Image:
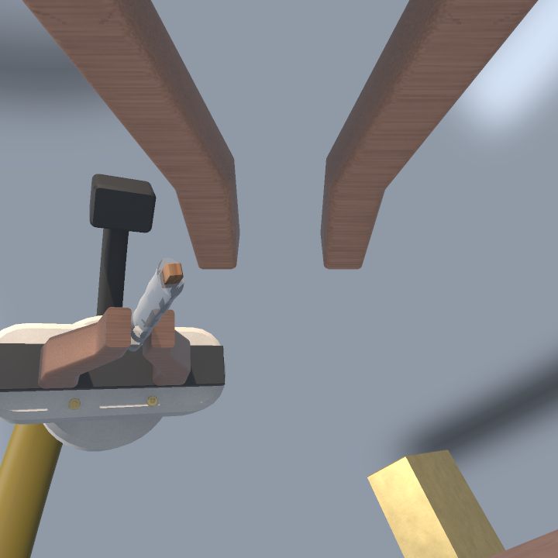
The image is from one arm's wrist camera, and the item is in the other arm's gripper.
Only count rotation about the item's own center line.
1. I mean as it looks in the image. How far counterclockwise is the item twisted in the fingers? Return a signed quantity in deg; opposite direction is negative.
10
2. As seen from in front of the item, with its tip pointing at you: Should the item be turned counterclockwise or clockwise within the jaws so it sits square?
clockwise
